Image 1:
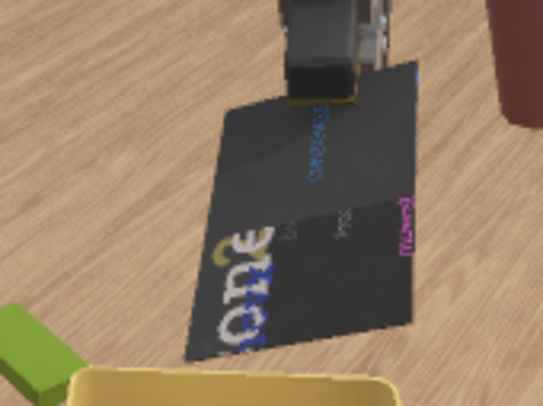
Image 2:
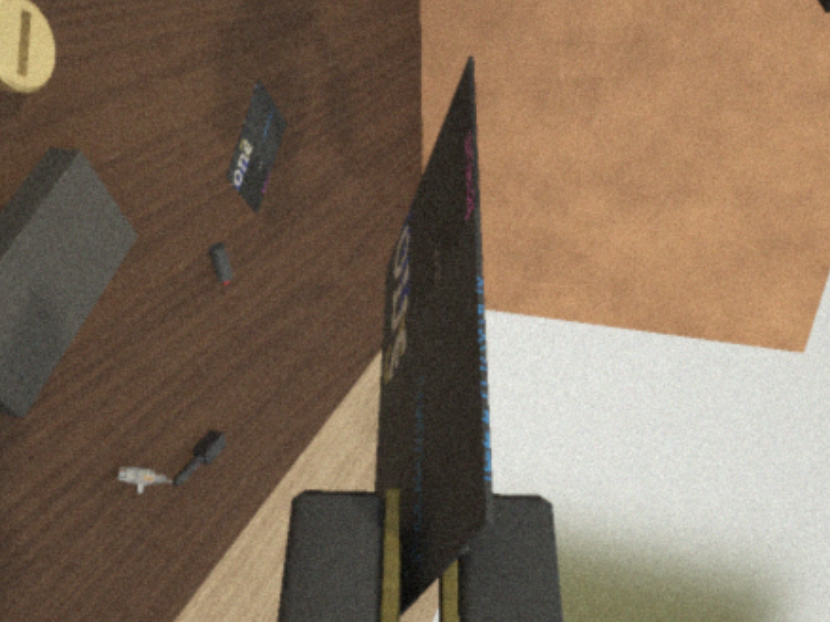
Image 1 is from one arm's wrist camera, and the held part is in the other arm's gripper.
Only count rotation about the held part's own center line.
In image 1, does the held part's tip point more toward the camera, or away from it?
Toward

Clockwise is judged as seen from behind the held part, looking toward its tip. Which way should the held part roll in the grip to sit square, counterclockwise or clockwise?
Counterclockwise
